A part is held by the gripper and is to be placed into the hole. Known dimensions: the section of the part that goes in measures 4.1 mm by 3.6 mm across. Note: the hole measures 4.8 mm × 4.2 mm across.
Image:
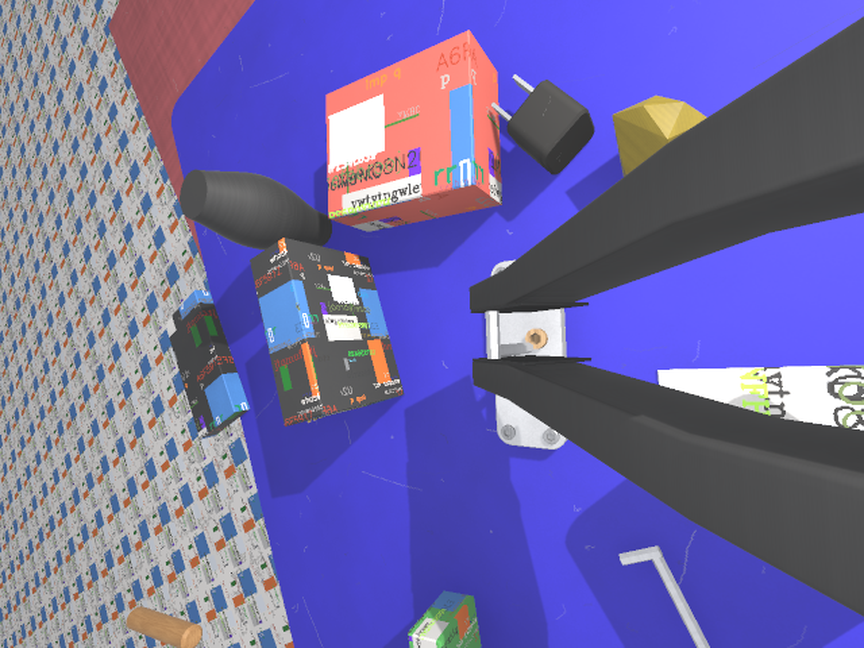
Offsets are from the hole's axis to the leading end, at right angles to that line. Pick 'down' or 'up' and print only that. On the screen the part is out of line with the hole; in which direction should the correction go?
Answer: up
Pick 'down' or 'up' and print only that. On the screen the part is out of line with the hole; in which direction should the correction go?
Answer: up
